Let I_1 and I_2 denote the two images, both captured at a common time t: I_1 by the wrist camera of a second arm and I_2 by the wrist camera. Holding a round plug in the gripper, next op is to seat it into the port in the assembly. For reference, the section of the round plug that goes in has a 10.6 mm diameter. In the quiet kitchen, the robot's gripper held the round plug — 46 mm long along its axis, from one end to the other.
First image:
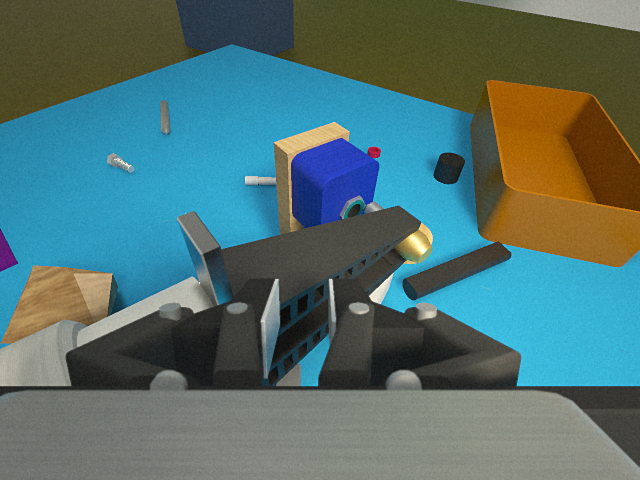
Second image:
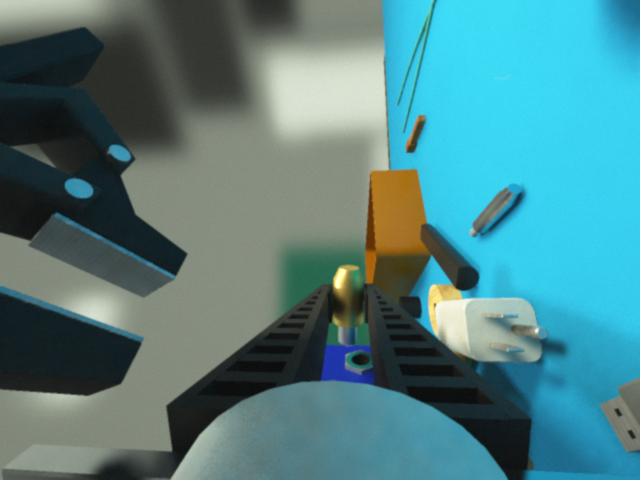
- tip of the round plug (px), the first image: (368, 207)
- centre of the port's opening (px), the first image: (354, 211)
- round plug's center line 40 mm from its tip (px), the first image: (417, 248)
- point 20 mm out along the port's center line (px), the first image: (375, 229)
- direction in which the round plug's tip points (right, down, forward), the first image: [-0.60, -0.62, 0.50]
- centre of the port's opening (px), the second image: (360, 359)
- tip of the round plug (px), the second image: (347, 342)
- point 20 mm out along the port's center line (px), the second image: (360, 327)
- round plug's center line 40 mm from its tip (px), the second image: (348, 277)
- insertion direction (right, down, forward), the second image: [0.03, 0.99, 0.14]
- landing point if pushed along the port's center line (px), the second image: (347, 356)
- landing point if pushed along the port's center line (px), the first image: (359, 200)
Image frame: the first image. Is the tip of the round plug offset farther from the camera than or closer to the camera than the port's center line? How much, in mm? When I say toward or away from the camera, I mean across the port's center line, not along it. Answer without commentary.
closer, 3.5 mm
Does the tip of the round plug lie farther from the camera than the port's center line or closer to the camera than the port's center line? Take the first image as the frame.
closer
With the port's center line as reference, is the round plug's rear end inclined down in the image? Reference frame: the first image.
yes
